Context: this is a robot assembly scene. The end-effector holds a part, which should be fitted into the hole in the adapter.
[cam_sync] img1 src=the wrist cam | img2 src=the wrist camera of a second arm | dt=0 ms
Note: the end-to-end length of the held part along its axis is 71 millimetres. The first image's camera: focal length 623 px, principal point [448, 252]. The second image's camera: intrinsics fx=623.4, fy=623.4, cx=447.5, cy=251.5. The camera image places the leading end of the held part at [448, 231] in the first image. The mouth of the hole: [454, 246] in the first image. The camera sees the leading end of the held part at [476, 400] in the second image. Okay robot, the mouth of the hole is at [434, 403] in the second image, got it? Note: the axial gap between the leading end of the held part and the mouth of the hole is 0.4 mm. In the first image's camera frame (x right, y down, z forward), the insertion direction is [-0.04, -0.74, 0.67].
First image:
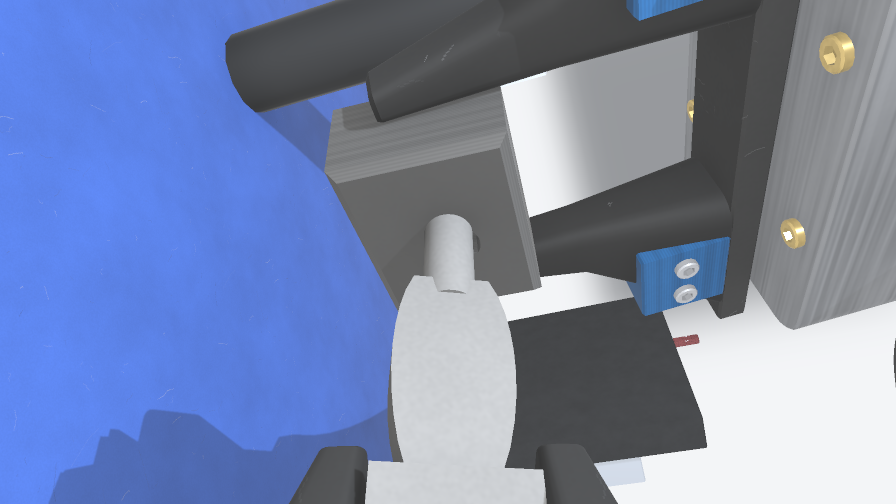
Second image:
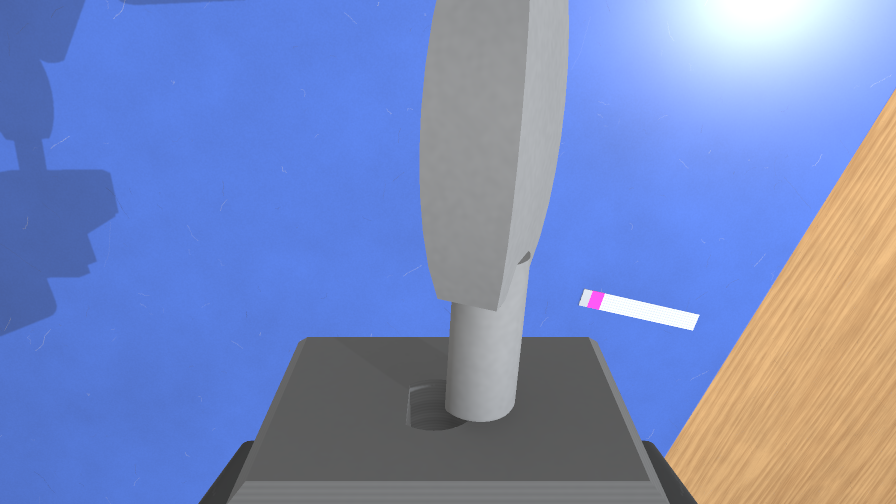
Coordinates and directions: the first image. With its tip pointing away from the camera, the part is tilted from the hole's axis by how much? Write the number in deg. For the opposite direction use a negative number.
2.9
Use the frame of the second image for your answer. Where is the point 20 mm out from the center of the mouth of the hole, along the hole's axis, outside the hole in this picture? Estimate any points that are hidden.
[432, 200]
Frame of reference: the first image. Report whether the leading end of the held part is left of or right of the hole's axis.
Left
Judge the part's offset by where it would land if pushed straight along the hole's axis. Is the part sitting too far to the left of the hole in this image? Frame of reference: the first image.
Yes
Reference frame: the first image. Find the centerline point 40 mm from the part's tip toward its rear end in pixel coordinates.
[451, 488]
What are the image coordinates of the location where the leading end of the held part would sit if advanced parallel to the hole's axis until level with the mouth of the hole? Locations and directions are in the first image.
[448, 229]
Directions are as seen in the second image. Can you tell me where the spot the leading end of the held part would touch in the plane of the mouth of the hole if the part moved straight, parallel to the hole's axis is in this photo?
[476, 403]
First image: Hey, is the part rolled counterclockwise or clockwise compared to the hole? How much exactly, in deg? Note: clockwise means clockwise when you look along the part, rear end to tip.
Clockwise, 21.4 degrees
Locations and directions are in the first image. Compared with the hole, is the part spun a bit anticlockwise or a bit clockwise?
clockwise
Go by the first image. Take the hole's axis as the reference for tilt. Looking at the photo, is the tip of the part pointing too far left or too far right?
It's pointing too far right.
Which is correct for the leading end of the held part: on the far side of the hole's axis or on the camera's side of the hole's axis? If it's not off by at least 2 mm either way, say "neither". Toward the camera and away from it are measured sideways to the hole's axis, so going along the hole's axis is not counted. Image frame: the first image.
Camera's side
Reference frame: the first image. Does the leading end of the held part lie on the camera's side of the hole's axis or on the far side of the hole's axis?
Camera's side
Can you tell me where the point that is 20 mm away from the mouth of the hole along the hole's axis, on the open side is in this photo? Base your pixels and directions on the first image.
[461, 354]
